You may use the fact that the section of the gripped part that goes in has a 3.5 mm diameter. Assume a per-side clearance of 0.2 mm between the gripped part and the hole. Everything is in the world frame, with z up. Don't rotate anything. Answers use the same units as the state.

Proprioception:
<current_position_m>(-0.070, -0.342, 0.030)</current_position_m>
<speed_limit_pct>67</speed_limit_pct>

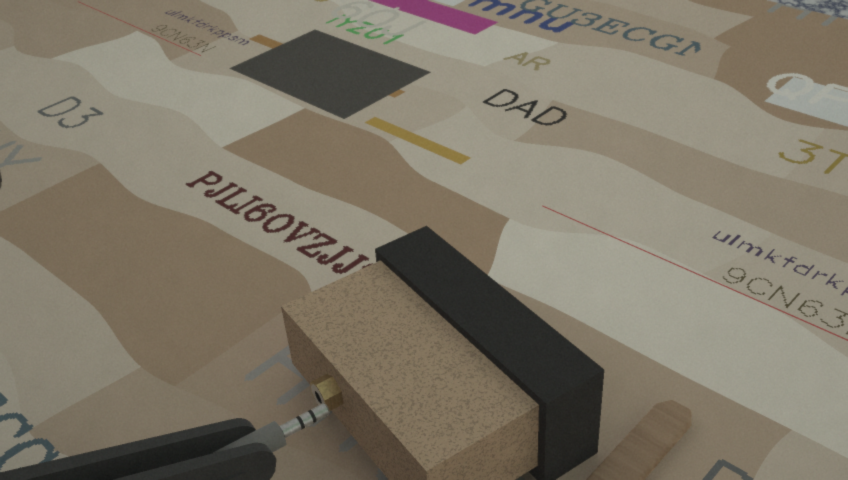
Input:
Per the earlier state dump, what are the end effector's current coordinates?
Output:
(-0.070, -0.342, 0.030)
